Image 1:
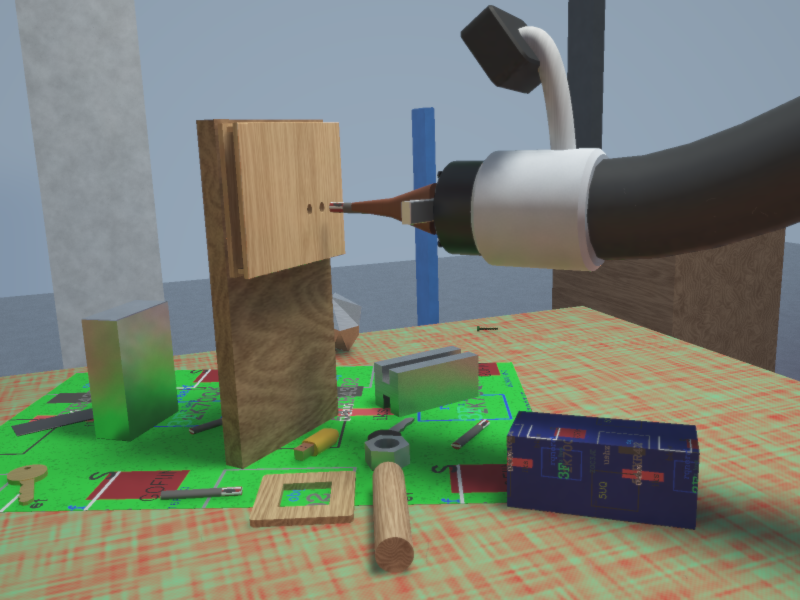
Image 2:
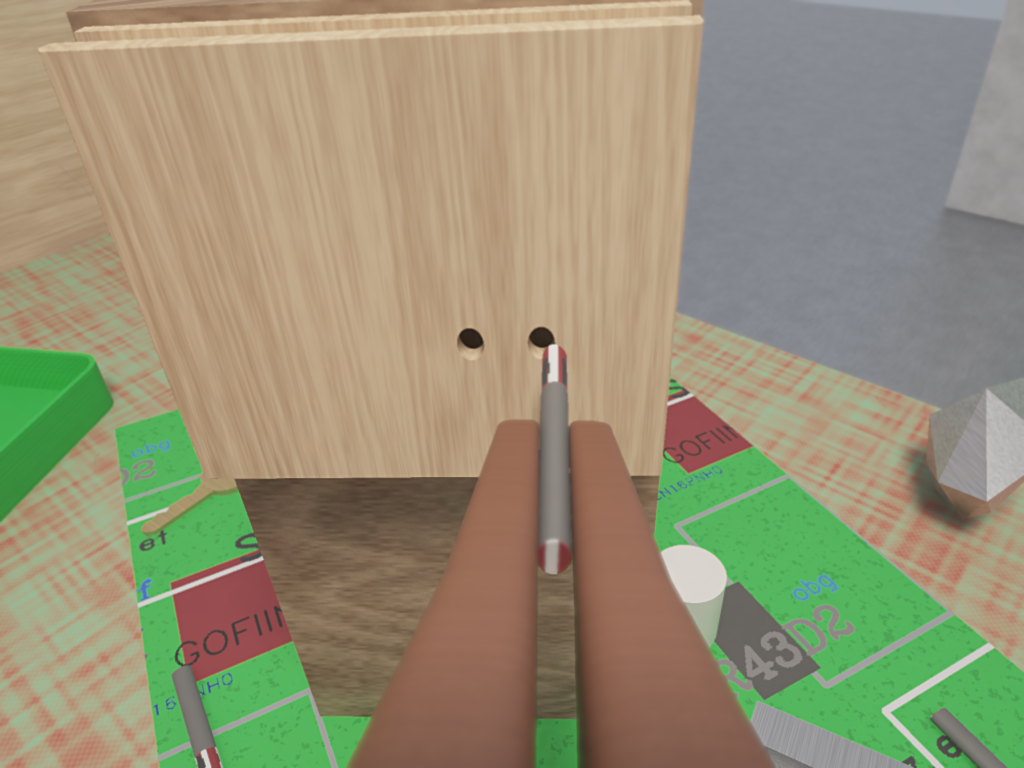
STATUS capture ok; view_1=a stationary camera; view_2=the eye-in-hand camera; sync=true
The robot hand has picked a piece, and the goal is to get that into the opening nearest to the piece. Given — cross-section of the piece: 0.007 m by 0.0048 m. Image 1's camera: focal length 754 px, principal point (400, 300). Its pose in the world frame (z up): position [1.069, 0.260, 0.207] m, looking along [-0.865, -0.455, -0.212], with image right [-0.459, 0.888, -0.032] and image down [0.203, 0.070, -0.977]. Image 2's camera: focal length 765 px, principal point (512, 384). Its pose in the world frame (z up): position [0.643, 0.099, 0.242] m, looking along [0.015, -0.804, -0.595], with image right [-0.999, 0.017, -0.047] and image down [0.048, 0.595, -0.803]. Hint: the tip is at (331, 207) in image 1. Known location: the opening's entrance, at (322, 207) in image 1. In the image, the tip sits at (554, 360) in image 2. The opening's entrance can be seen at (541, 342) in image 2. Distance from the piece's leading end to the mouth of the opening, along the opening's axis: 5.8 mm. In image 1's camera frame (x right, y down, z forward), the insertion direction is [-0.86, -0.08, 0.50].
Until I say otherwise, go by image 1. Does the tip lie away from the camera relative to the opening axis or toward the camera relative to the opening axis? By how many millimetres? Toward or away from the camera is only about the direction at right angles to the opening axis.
Away, 2.5 mm

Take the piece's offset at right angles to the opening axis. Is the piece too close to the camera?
No.
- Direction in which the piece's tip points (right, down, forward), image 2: [0.05, -0.60, 0.80]
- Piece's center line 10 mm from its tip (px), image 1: (343, 207)

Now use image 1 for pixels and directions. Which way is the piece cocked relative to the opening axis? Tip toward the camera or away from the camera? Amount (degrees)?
0°
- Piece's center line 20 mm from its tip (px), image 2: (554, 429)

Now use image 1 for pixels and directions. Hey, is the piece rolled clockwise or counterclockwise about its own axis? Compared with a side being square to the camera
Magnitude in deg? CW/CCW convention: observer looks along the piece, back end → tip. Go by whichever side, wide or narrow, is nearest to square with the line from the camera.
Unclear from this view: probably between 8° clockwise and 30° counterclockwise. A closer look or another angle would help.
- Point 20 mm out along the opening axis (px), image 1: (346, 208)

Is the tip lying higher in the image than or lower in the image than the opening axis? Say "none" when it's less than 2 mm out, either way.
none
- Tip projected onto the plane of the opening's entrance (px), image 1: (324, 207)
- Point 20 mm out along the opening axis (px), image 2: (540, 407)
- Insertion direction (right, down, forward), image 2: [0.04, -0.60, 0.80]
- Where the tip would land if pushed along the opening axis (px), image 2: (554, 342)
